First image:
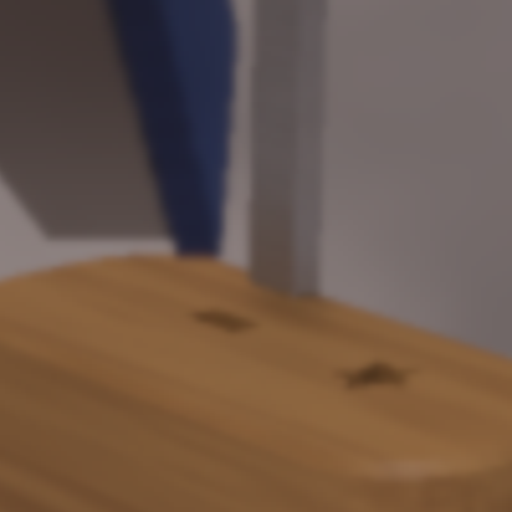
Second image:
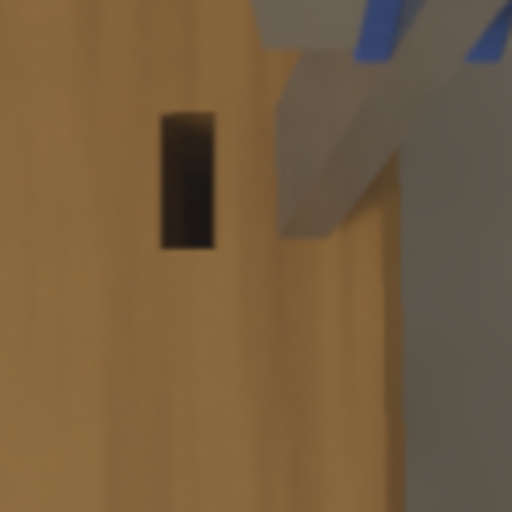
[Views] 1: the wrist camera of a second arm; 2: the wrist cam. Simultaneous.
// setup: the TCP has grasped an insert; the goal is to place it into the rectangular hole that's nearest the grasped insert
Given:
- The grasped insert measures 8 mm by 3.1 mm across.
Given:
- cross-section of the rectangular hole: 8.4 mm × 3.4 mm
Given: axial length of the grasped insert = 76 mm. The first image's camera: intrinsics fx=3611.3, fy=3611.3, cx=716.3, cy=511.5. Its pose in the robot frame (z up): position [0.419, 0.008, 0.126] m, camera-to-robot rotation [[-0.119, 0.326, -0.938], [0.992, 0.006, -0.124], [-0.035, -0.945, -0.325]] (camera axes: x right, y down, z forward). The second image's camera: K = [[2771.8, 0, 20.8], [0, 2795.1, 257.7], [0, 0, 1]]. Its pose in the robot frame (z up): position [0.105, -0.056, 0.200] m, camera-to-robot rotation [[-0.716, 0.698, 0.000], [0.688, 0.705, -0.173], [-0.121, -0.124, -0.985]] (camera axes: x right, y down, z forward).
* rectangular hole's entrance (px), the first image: x=224, y=320
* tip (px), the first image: x=283, y=290
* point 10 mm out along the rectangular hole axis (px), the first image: x=215, y=219
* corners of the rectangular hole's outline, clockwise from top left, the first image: x=185, y=315, x=216, y=308, x=263, y=325, x=232, y=332
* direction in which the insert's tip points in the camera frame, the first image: [-0.05, 0.97, 0.24]
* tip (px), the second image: x=301, y=173
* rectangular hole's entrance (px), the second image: x=187, y=180
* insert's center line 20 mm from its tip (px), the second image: x=339, y=109
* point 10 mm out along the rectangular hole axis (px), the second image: x=176, y=154
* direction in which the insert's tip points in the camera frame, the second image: [0.00, 0.14, 0.99]
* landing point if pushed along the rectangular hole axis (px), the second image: x=301, y=177
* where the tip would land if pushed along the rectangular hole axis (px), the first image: x=284, y=306
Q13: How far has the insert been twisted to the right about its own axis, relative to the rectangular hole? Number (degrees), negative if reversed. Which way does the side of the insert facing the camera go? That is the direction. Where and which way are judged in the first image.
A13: 0
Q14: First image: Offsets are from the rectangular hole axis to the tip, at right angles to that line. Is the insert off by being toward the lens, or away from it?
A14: Away from the lens, 4 mm.
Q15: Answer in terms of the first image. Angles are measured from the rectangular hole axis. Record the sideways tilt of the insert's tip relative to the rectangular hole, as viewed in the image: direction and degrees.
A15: Left, 6°
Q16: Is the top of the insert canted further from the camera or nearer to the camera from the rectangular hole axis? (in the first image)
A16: further
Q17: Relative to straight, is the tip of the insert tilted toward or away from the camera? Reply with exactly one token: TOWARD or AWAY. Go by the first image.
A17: TOWARD
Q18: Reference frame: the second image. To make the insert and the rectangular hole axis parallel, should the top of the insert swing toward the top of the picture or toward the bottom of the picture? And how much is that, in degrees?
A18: 1° down
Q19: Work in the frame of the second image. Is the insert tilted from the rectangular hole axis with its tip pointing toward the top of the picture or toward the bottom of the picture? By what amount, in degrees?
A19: 1° down
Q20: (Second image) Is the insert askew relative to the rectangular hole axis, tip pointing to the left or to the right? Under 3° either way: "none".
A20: left
